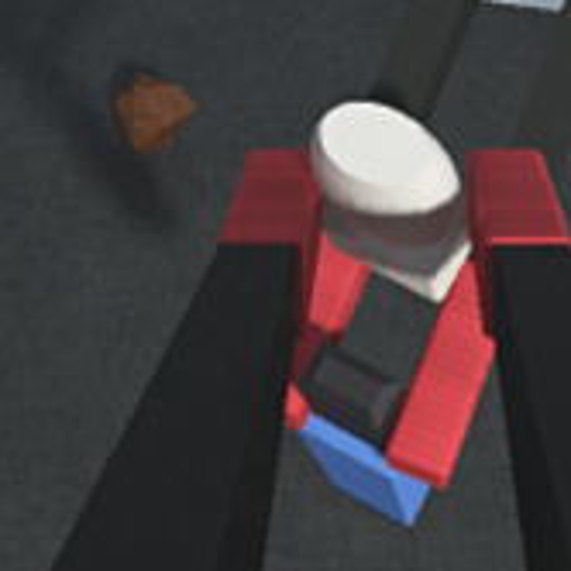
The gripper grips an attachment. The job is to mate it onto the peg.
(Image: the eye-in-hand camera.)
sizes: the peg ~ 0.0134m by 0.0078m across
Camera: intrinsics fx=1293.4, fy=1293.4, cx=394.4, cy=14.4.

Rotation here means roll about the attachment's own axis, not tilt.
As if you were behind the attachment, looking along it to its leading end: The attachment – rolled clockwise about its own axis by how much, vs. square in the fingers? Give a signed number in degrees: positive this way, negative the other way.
30
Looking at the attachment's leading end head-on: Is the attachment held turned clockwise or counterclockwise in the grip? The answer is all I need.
counterclockwise
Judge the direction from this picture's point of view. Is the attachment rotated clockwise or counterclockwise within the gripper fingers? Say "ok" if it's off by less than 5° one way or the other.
clockwise
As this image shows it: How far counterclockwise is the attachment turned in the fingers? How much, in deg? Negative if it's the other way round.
-30
